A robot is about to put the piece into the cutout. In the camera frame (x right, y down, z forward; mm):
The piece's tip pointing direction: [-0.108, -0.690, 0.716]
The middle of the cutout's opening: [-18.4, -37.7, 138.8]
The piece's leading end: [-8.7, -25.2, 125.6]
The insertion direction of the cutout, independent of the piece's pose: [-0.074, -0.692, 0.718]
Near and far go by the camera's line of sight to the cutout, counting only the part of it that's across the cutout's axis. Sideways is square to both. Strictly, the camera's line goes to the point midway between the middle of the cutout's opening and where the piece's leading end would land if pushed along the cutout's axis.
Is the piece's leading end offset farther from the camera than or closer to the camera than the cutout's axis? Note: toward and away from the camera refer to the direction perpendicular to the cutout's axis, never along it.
Closer
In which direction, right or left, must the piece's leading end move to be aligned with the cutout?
Left
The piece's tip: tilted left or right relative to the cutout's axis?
Left
